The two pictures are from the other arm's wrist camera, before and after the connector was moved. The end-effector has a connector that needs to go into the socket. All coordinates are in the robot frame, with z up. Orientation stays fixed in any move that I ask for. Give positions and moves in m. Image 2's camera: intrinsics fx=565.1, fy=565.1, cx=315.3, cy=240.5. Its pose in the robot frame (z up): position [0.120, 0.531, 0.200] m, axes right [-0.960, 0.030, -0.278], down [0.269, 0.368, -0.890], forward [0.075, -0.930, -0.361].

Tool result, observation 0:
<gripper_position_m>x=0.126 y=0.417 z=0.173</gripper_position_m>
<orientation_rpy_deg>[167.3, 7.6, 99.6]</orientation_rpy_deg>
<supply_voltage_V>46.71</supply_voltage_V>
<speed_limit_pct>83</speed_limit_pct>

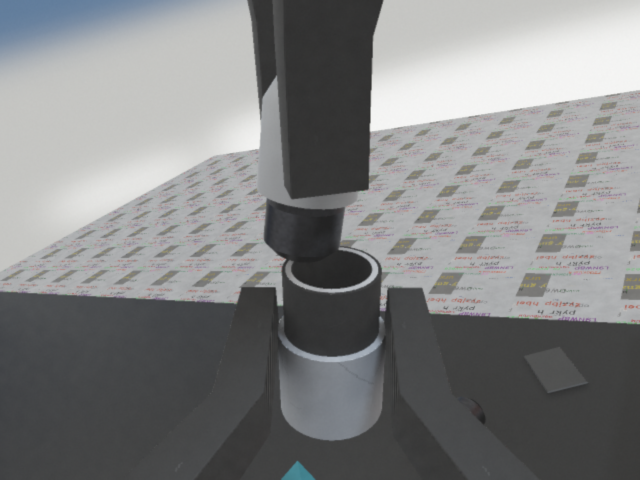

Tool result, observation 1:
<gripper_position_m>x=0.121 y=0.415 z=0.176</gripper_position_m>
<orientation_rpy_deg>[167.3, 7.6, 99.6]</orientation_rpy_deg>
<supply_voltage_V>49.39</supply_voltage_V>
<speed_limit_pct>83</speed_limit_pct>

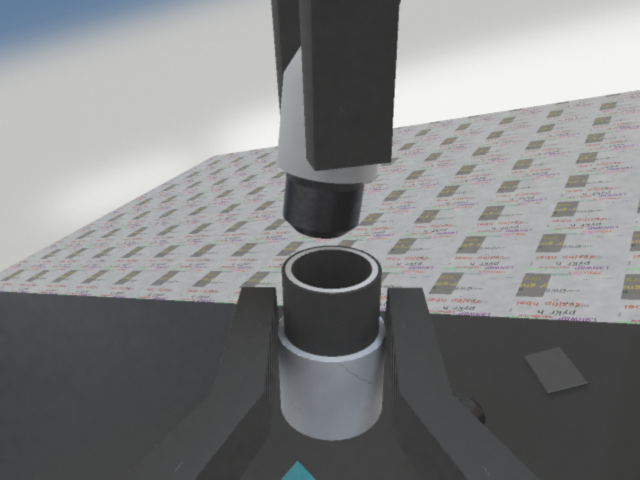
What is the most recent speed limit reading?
83%

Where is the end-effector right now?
x=0.121 y=0.415 z=0.176
